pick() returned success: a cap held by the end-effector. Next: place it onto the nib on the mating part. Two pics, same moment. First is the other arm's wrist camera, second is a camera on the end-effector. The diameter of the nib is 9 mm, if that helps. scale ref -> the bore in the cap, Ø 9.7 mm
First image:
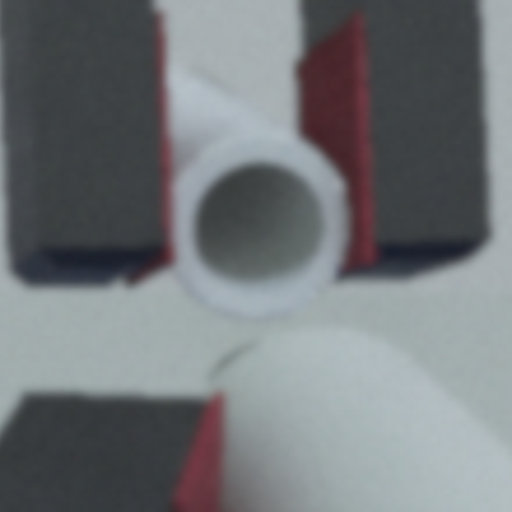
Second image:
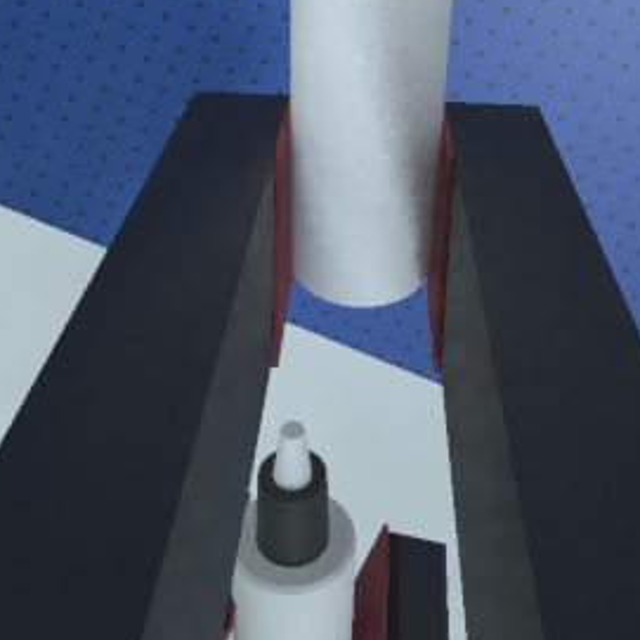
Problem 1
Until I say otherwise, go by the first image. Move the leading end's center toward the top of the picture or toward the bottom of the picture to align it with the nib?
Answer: Down
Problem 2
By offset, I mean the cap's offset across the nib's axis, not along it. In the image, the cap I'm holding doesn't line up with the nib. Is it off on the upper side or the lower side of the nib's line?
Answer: upper
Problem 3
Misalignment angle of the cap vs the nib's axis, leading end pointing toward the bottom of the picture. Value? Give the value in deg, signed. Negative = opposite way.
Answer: 0
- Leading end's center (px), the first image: [259, 228]
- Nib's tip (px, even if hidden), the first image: [243, 374]
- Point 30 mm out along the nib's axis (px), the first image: [158, 268]
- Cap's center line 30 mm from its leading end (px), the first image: [183, 155]
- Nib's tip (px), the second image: [292, 429]
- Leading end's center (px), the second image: [360, 261]
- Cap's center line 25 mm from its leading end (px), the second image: [369, 39]
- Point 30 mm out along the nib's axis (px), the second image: [292, 221]
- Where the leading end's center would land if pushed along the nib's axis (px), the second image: [352, 454]
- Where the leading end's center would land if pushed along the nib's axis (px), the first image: [354, 319]
